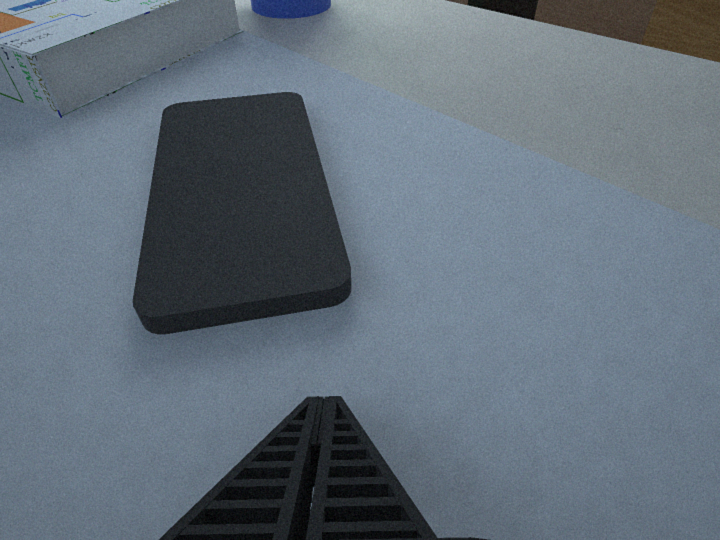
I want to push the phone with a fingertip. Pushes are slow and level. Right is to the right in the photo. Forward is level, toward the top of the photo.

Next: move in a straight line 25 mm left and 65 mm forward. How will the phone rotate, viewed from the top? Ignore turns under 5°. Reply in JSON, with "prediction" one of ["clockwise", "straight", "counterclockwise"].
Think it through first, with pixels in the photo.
The push goes from (324, 414) to (267, 255).
In the photo, it goes mostly up.
The center of mass is at (240, 182).
The push's line passes through the center of mass.
Pushing up, through the center of mass, slides it with almost no turn.
Answer: {"prediction": "straight"}
